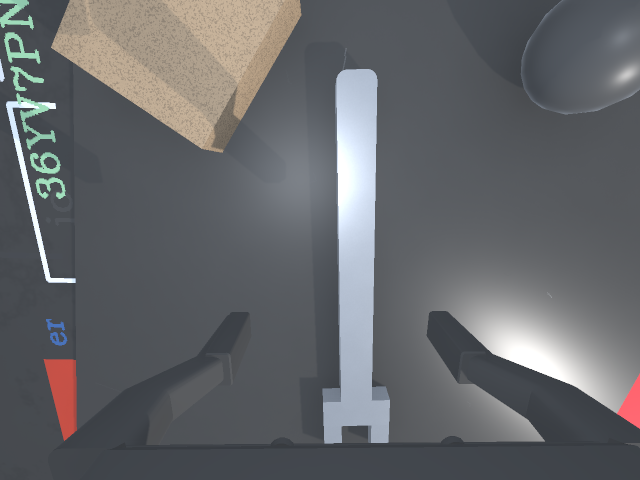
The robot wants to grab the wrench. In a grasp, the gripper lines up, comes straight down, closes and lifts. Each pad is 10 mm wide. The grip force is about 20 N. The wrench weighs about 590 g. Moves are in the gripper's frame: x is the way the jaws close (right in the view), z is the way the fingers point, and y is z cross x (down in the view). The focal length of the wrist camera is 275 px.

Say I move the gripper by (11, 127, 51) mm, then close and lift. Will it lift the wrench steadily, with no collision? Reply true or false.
false

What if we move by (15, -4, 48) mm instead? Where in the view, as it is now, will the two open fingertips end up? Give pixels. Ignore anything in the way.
(292, 276) and (421, 275)

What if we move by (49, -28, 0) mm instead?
(361, 267) and (546, 266)
